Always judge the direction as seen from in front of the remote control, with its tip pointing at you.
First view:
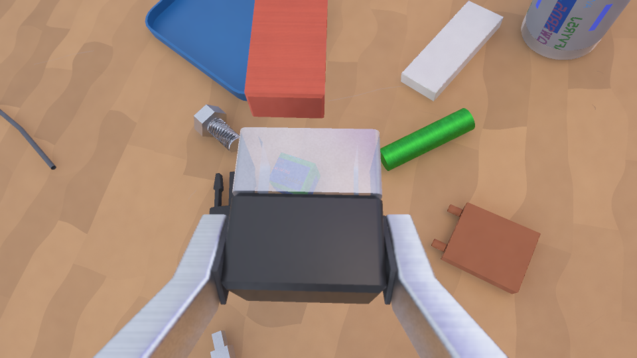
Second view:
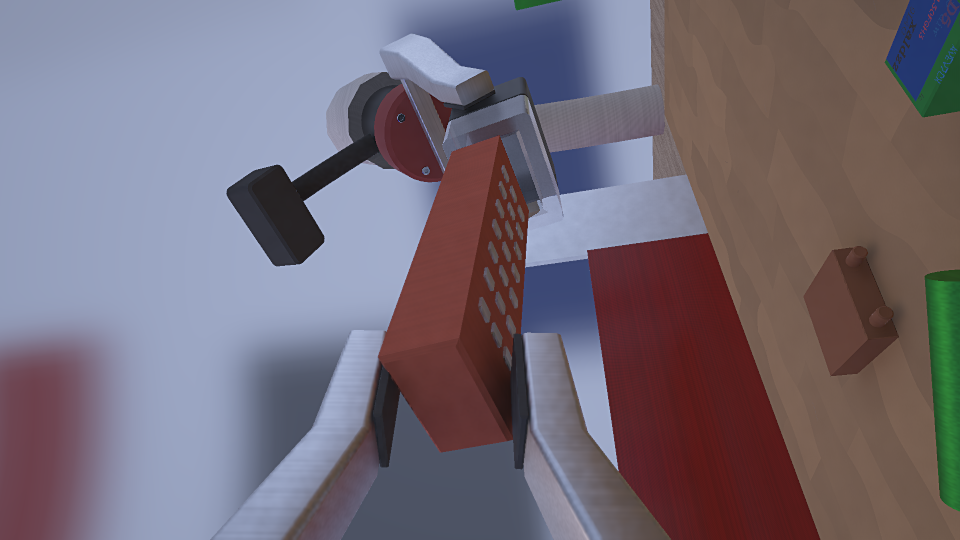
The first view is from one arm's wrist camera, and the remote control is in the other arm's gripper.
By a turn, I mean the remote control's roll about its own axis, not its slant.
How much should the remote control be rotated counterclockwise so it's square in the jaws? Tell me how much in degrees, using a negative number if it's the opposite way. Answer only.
+22.8
